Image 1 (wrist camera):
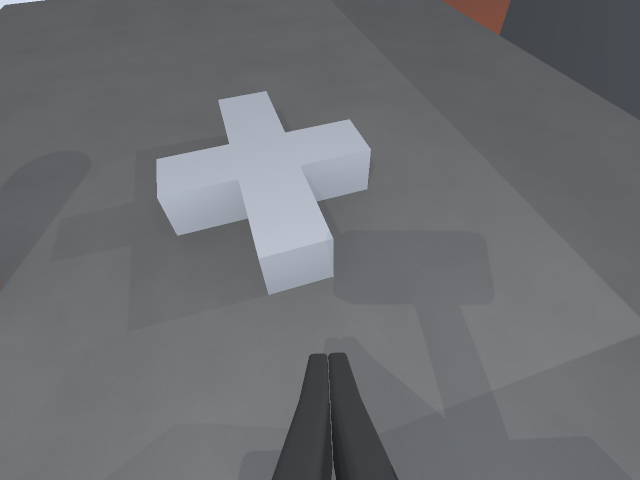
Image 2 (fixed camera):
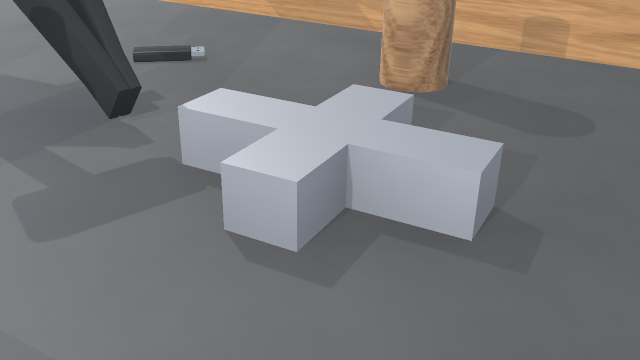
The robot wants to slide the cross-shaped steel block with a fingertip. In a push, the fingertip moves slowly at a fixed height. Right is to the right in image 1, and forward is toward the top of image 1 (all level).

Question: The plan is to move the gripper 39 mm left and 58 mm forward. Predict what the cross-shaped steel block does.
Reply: It slides, and turns clockwise by about 10° (seen from above).
